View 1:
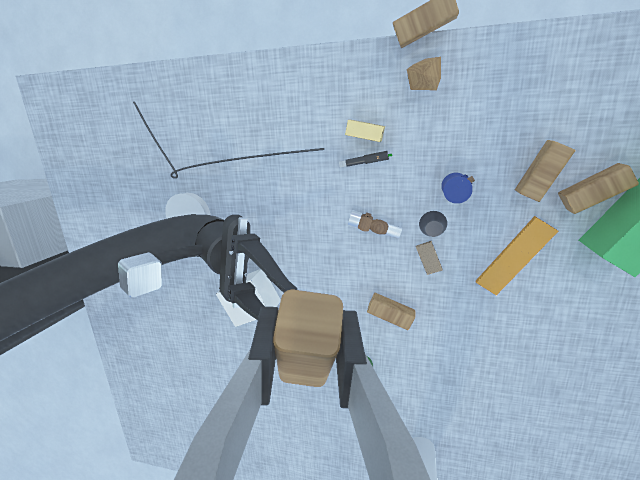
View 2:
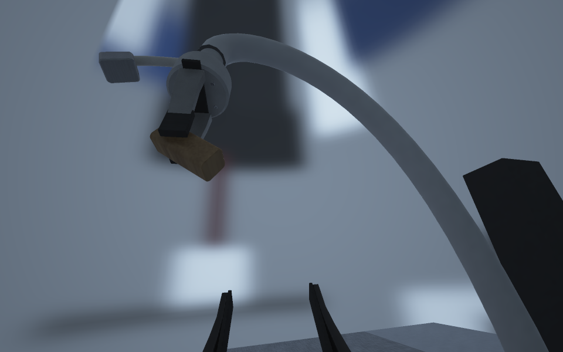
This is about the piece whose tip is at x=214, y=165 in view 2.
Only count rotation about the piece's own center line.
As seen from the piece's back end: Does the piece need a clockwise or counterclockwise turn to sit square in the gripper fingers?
counterclockwise
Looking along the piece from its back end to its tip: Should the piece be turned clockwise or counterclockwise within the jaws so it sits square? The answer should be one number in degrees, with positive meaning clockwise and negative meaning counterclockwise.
-5
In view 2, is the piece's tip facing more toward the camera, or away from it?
toward
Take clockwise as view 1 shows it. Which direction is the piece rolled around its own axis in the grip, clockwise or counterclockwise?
clockwise
